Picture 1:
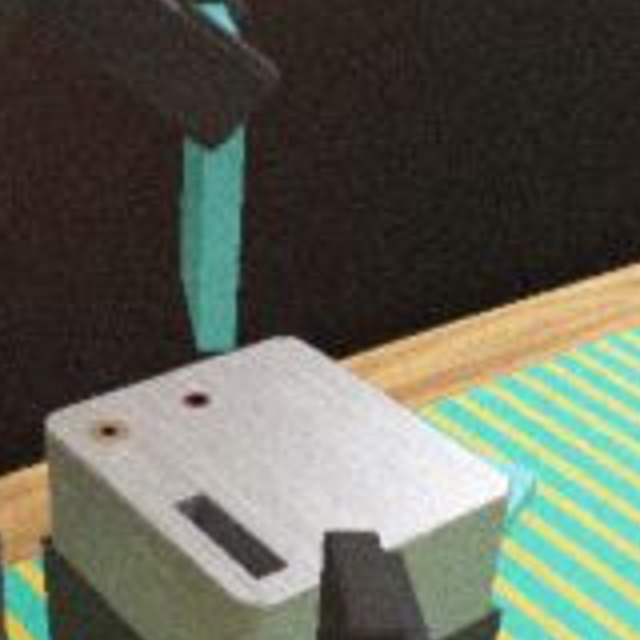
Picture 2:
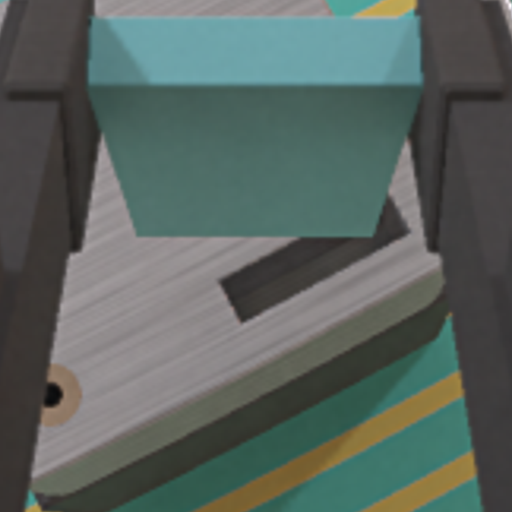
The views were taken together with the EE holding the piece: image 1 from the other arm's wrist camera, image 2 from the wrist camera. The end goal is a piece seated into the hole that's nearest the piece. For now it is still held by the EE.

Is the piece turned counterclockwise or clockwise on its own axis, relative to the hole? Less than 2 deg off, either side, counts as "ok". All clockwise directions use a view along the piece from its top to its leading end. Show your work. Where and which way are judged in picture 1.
Across its leading end, its midline runs from [189, 310] to [223, 309]
Matched to the hole, that would run from [192, 314] to [220, 305]
So it's rolled about 28° clockwise
Answer: clockwise
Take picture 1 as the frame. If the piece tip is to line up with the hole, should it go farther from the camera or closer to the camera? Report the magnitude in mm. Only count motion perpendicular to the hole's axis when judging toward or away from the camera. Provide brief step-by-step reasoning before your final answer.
Leading end at [206, 310], hole at [228, 533]
Gap along the axis ≈ 46.1 mm
Pushed straight in, it lands at [204, 515]
Its miss has a component of 18.0 px farther from the camera
Scale that way ≈ 3.0 px/mm
Offset = 18.0 / 3.0 = 6.0 mm
Answer: 6.0 mm closer
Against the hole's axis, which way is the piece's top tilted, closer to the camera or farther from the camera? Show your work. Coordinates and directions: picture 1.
Leading end at [206, 310]
20 mm back along its center line: [209, 211]
If it were straight, that would be at [207, 208]
The difference has a component of 2.4 px closer to the camera
At about 2.22 px/mm, that's 2.4 / 2.22 = 1.1 mm
Its top leans asin(1.1 / 20) = 3° that way, so its leading end points farther from the camera
Answer: closer
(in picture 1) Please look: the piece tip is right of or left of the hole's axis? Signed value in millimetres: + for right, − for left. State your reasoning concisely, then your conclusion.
Leading end at [206, 310], hole at [228, 533]
Gap along the axis ≈ 46.1 mm
Pushed straight in, it lands at [204, 515]
Its miss has a component of 24.6 px left
Scale that way ≈ 5.03 px/mm
Offset = 24.6 / 5.03 = 4.9 mm
Answer: -4.9
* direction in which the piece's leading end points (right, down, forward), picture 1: [-0.01, 0.75, 0.66]
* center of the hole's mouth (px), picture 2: [315, 256]
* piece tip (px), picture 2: [254, 212]
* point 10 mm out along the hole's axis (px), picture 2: [314, 242]
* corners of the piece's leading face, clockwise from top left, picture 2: [138, 186], [371, 186], [372, 237], [136, 236]
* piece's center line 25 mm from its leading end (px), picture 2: [254, 151]
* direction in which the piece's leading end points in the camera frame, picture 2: [0.00, 0.39, 0.92]
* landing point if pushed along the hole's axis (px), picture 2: [271, 283]
